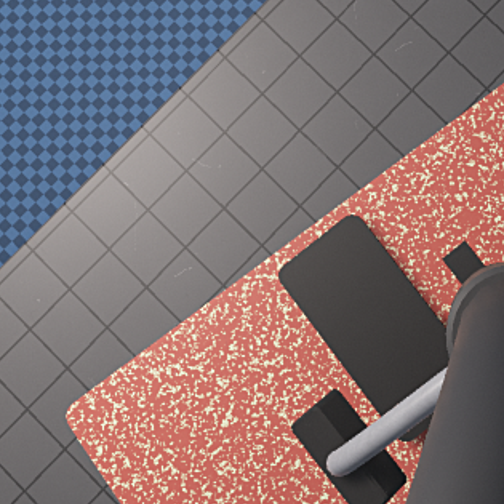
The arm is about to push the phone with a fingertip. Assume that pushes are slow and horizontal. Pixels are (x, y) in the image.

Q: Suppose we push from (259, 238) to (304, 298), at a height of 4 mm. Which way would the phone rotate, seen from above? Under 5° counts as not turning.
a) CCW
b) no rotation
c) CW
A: a

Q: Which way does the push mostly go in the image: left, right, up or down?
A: down
